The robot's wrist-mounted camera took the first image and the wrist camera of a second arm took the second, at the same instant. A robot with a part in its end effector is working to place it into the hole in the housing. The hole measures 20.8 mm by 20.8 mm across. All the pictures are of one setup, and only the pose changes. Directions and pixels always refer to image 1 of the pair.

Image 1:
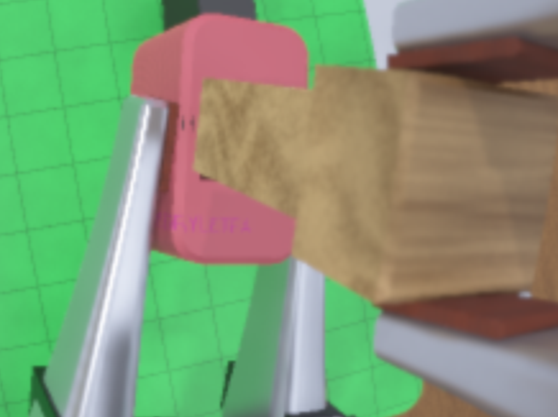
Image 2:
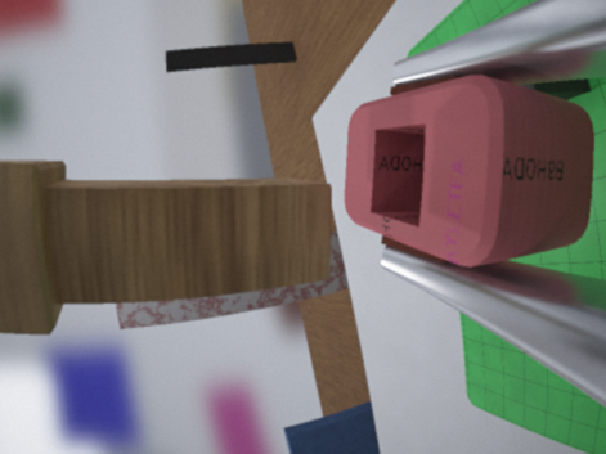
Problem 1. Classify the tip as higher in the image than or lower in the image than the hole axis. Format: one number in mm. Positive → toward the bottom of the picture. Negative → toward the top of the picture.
-2.4
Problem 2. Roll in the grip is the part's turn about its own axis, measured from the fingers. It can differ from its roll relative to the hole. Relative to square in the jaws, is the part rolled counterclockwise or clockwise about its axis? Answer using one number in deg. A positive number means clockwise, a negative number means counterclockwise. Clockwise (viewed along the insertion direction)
0
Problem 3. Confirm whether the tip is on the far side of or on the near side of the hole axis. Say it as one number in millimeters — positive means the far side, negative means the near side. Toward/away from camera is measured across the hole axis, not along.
-11.1
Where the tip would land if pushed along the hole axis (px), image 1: (198,131)
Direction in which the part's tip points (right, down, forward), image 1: [-0.32, -0.13, 0.94]

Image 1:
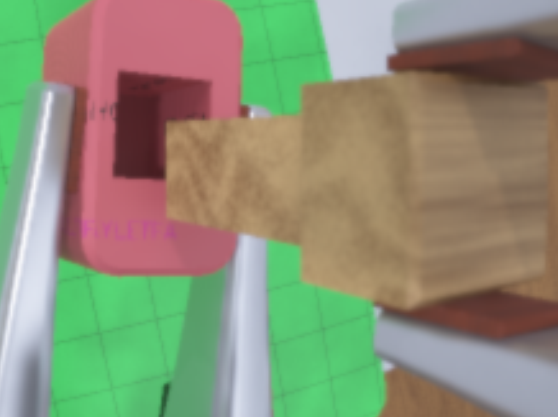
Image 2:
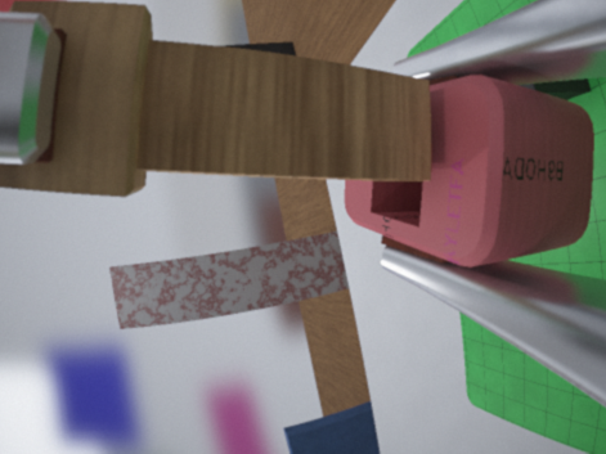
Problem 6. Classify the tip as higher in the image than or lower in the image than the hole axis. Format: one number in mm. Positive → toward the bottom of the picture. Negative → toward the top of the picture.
8.9
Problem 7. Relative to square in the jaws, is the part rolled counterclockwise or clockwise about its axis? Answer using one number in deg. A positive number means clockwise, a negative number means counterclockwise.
-4
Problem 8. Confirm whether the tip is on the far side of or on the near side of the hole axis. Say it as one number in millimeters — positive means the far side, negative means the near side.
6.8
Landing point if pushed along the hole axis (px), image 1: (198,169)
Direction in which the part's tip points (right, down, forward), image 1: [-0.43, 0.00, 0.90]
